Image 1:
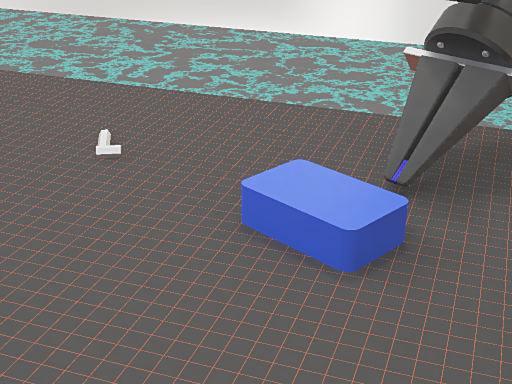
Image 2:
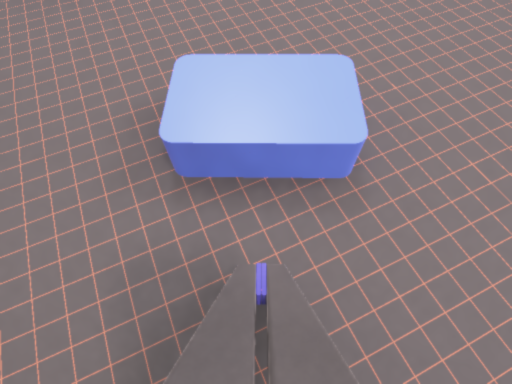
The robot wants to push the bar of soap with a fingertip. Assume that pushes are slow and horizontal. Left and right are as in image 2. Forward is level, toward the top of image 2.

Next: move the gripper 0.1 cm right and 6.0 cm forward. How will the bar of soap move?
It slides along with almost no turn.

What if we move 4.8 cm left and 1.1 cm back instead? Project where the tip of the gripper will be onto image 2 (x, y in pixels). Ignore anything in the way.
(132, 296)

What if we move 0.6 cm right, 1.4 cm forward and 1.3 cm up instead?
(278, 220)

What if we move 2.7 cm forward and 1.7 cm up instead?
(260, 184)

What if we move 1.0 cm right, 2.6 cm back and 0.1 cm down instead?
(292, 344)
